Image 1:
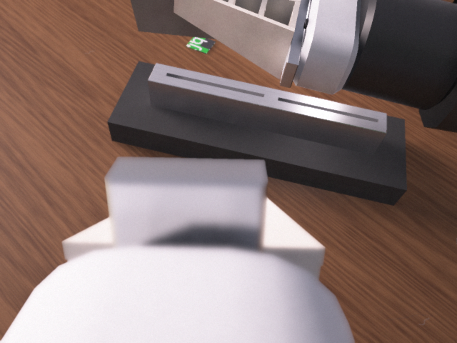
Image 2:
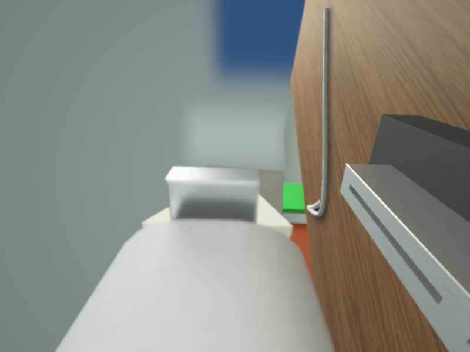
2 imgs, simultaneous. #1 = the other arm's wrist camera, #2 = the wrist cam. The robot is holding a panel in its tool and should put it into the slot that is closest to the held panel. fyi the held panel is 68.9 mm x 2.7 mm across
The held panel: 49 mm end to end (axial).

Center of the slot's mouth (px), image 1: [214, 84]
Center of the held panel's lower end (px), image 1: [192, 35]
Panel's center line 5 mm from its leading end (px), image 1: [191, 28]
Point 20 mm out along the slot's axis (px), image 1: [216, 62]
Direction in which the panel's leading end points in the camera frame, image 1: [0.04, 0.57, 0.82]
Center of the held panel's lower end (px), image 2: [282, 202]
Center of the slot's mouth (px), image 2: [380, 225]
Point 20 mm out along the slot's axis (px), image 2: [330, 222]
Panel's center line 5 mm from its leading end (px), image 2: [272, 201]
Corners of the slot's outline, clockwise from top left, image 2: [350, 183], [442, 297], [438, 305], [348, 188]
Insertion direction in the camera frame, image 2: [1.00, 0.04, -0.04]
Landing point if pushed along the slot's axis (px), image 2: [363, 206]
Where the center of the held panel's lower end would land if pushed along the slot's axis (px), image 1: [191, 81]

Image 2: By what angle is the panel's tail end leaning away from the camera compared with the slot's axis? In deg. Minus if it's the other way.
6

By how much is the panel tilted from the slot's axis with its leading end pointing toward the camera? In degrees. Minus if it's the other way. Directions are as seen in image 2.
6

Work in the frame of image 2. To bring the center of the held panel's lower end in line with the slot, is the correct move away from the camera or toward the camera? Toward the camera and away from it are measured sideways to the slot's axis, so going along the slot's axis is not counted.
Toward
